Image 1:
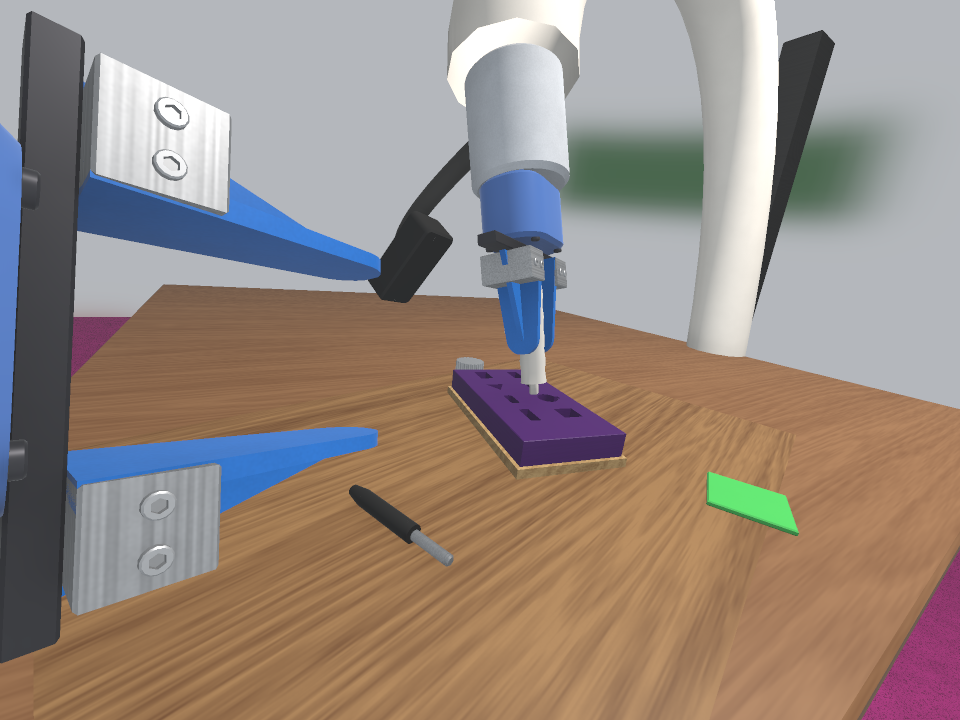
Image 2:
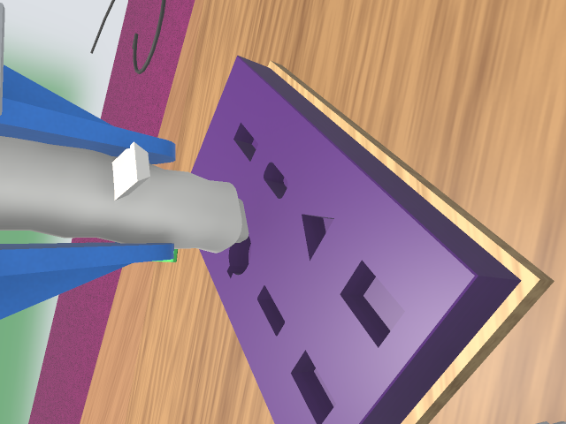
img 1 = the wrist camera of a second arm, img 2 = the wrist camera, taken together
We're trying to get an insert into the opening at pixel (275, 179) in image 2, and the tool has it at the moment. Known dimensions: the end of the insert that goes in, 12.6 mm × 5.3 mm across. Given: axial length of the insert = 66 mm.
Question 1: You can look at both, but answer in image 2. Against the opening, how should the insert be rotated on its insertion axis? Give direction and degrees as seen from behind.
Anticlockwise 30°

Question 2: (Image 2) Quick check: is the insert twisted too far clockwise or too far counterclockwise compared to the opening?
clockwise

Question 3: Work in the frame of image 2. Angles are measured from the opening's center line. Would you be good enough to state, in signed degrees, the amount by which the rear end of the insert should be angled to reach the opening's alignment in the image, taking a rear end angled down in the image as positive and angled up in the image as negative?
+2°

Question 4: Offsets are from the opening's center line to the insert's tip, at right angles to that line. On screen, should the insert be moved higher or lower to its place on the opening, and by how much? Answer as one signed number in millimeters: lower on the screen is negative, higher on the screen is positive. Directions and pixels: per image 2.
+12.9 mm

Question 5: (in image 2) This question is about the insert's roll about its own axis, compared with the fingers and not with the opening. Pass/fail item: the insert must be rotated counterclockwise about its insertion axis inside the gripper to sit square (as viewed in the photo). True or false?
False

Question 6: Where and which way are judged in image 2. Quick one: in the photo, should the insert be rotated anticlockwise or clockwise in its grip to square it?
It should be rotated clockwise in its grip.

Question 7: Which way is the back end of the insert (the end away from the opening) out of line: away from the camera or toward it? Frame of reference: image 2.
Toward it

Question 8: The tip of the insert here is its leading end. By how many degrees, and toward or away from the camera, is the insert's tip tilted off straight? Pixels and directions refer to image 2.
12 degrees, away from the camera.

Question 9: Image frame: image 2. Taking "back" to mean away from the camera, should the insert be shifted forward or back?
forward
